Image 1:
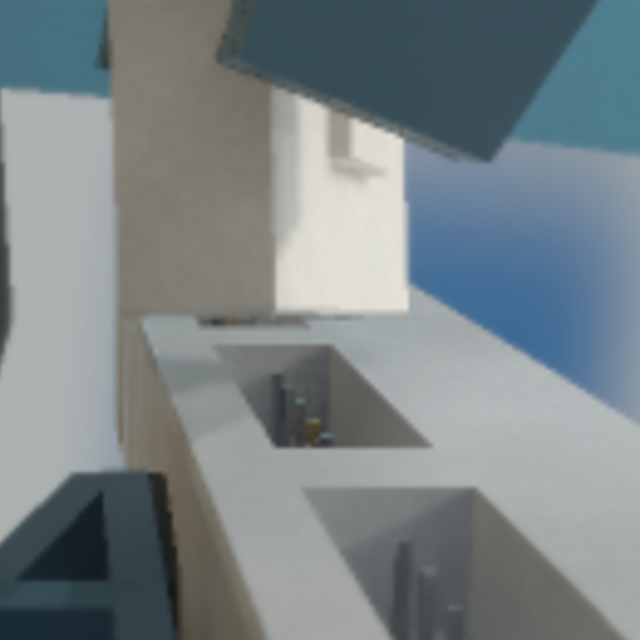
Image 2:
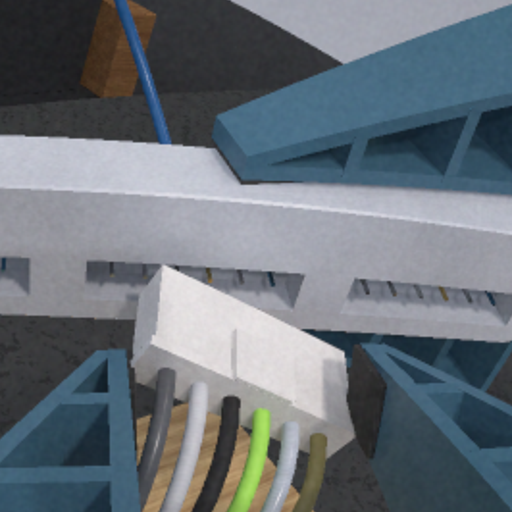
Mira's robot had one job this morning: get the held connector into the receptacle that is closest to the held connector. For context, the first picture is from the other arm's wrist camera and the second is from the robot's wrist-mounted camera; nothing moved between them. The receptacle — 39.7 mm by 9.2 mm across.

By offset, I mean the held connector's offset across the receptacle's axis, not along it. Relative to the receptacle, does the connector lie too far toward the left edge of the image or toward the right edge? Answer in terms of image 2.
It lies too far toward the right edge.
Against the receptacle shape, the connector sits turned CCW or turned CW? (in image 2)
CW
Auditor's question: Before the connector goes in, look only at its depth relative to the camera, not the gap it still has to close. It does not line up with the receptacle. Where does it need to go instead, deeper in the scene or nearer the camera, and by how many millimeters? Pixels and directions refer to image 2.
Nearer the camera, 5.7 mm
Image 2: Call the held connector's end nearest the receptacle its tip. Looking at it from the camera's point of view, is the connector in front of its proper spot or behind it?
behind
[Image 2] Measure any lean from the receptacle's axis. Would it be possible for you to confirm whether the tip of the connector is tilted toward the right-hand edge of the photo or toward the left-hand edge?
It is tilted toward the right-hand edge.
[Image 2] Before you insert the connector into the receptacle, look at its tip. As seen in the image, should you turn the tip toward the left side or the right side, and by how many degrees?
The left side, 8 degrees
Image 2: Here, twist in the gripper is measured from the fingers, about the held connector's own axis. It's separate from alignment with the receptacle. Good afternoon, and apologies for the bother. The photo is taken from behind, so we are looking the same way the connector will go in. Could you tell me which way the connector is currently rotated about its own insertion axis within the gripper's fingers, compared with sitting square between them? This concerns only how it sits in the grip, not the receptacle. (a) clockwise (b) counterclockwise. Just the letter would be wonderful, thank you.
a
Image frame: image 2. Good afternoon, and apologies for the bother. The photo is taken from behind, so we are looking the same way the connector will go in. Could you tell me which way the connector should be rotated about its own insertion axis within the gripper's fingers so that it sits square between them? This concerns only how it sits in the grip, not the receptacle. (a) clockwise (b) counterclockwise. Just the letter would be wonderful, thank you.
b
